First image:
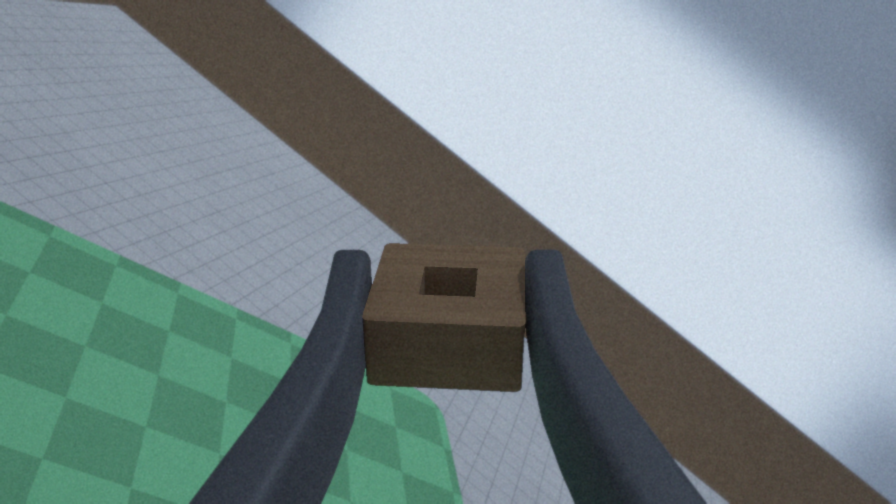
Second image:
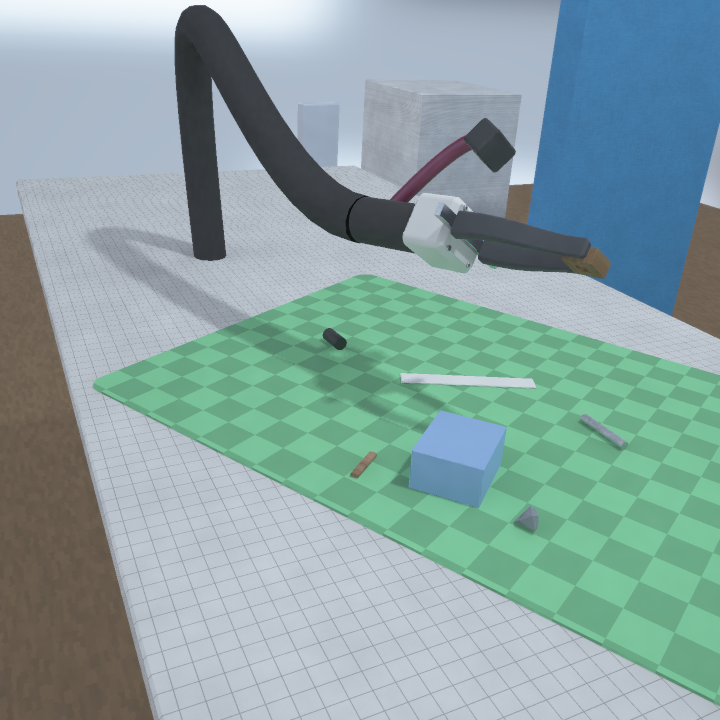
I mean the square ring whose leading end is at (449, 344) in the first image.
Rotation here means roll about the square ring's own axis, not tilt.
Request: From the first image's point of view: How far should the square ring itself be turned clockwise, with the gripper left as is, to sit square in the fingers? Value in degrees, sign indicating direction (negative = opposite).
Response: -5
